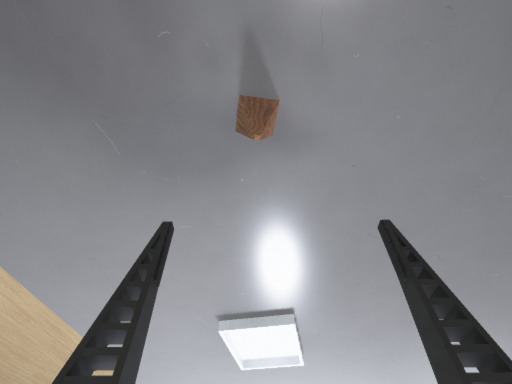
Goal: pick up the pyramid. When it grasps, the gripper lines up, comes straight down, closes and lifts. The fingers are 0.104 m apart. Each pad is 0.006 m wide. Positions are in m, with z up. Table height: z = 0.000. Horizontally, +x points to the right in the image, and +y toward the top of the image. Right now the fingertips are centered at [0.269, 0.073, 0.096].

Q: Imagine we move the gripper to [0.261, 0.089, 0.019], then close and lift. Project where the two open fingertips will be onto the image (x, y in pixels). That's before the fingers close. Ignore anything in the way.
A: [180, 123] and [337, 121]

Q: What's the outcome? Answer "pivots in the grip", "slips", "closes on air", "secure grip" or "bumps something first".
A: secure grip
